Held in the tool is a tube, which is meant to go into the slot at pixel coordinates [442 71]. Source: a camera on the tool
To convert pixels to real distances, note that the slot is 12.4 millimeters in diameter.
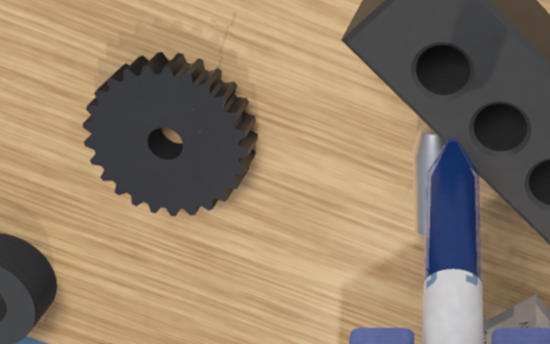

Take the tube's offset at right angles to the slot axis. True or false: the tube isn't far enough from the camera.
False
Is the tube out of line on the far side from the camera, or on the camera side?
On the far side from the camera, 12.0 mm.
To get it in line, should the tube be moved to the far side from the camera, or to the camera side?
To the camera side, 12.0 mm.
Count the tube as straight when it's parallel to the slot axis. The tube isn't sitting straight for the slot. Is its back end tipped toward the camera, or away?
Away
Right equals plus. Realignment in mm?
-5.5 mm
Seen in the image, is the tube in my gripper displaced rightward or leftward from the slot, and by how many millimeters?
Rightward, 5.5 mm
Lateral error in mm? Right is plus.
5.5 mm
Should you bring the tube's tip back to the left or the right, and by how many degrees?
The right, 8°
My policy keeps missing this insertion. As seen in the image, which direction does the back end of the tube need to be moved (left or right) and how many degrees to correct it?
Left, 8 degrees
